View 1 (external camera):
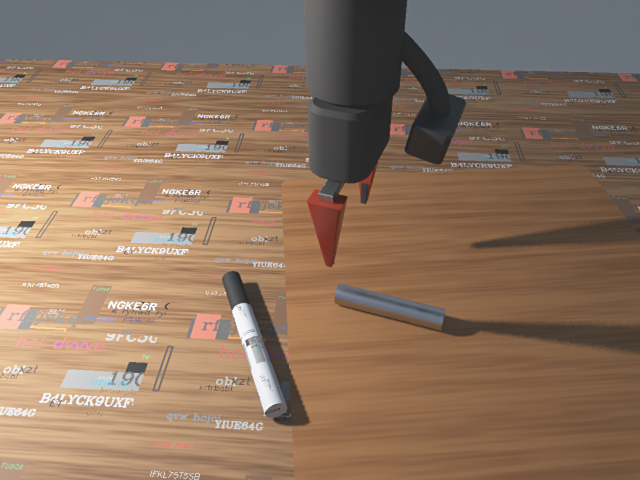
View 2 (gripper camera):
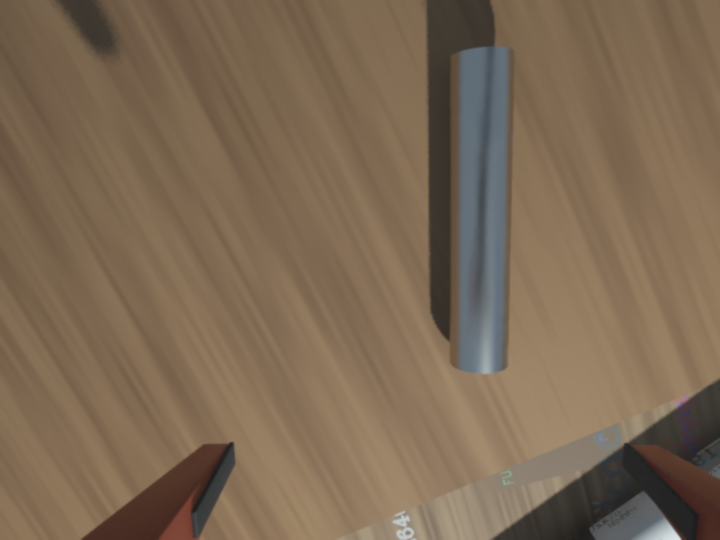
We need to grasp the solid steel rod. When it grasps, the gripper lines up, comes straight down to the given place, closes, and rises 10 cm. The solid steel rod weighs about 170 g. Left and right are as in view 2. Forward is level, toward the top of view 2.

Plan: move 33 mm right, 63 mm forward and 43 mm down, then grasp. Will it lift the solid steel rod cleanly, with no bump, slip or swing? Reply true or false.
false

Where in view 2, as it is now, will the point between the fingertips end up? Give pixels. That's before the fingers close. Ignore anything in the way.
(536, 150)

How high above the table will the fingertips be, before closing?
17 mm

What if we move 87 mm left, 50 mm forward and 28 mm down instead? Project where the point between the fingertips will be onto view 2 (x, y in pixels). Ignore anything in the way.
(68, 200)

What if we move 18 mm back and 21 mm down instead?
(415, 469)

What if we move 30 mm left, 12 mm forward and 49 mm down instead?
(312, 324)

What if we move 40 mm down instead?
(411, 374)

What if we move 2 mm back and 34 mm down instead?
(412, 391)
